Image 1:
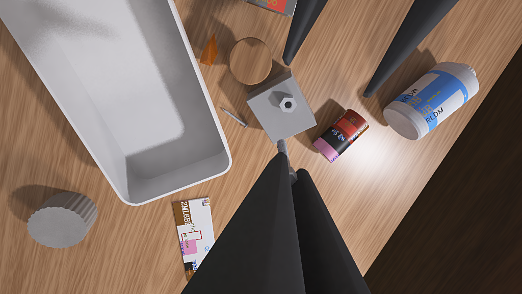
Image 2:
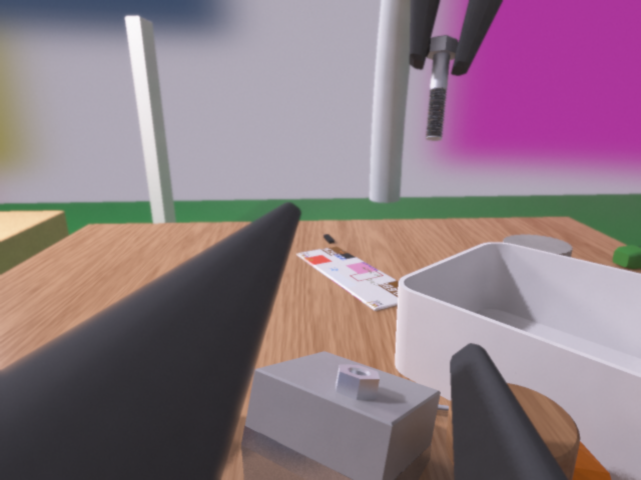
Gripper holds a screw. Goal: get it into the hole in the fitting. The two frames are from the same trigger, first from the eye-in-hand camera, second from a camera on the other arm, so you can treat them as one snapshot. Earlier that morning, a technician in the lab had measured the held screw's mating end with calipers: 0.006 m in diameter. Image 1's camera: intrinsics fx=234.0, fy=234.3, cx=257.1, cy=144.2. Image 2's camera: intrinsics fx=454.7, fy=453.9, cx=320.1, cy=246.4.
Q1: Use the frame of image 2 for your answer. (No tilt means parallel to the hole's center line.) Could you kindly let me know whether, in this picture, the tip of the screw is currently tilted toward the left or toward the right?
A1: The tip is tilted toward the right.

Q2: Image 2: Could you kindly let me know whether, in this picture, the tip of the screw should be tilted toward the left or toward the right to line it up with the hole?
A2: The tip should be tilted toward the left.

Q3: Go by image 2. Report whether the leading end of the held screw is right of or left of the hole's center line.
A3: right

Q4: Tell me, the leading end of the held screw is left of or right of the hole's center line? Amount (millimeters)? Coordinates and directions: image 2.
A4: right, 11.2 mm

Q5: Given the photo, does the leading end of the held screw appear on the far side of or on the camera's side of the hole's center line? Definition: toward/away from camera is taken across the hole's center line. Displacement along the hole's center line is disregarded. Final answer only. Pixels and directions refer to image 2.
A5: camera's side
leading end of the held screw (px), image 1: (281, 142)
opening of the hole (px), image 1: (288, 105)
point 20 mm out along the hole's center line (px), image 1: (288, 113)
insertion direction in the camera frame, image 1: [0.08, -0.51, 0.86]
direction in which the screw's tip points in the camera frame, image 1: [0.01, -0.55, 0.83]
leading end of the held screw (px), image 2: (433, 139)
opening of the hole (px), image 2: (359, 371)
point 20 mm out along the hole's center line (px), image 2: (368, 318)
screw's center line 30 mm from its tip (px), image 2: (441, 53)
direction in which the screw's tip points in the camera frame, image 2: [-0.09, 1.00, 0.03]
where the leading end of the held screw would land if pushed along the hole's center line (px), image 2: (389, 380)
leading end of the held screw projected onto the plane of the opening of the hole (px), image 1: (280, 95)

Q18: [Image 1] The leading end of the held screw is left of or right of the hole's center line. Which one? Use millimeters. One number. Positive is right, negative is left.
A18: -6.3

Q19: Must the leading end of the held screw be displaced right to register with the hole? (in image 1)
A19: yes
